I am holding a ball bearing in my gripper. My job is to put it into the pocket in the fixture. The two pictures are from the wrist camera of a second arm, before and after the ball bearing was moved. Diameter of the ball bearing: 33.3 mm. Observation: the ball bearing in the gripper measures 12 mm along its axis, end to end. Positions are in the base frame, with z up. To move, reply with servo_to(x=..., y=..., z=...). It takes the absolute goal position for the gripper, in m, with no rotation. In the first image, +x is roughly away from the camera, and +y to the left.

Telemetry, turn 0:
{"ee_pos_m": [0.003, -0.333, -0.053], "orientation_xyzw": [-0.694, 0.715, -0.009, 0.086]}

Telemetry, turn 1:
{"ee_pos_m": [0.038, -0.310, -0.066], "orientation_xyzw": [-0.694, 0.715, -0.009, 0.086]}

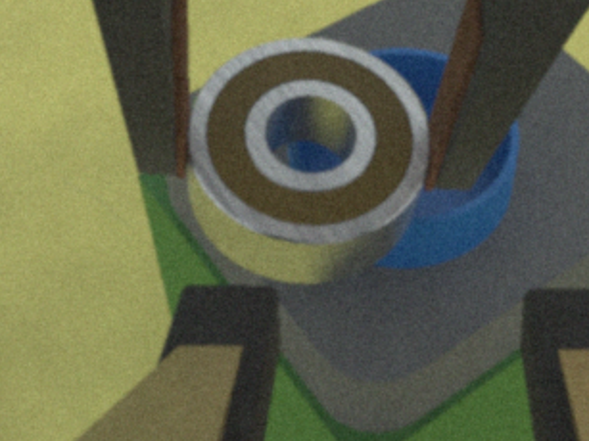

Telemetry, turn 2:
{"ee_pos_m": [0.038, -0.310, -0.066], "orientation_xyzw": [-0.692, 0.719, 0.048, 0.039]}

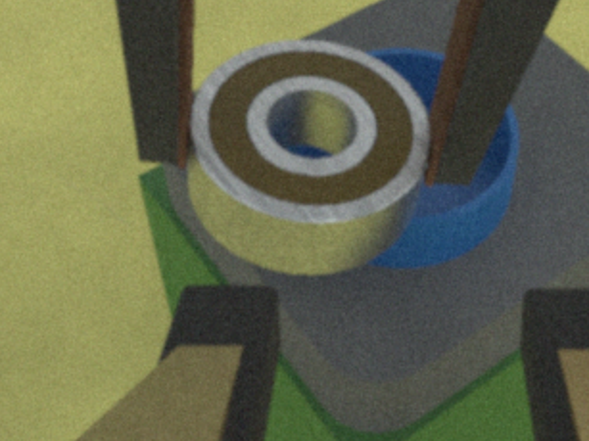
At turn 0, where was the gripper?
[0.003, -0.333, -0.053]
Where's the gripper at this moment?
[0.038, -0.310, -0.066]
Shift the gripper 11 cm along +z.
servo_to(x=0.038, y=-0.310, z=0.044)
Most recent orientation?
[-0.692, 0.719, 0.048, 0.039]
